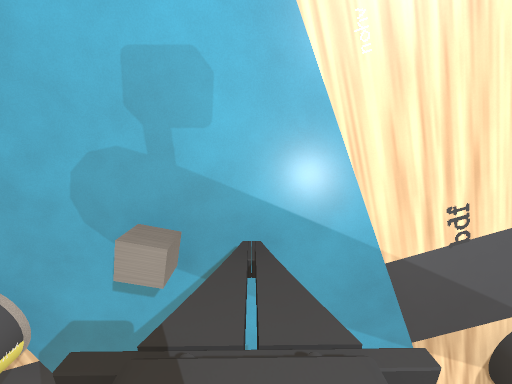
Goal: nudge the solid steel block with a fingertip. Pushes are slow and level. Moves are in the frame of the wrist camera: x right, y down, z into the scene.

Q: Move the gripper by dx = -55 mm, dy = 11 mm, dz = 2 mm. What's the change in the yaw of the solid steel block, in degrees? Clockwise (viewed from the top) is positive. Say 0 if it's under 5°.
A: 21

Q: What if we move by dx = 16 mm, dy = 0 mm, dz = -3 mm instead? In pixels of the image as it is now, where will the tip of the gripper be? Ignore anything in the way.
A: [276, 250]

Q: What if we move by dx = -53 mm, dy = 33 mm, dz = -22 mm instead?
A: [153, 322]

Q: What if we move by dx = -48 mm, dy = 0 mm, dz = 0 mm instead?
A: [177, 248]
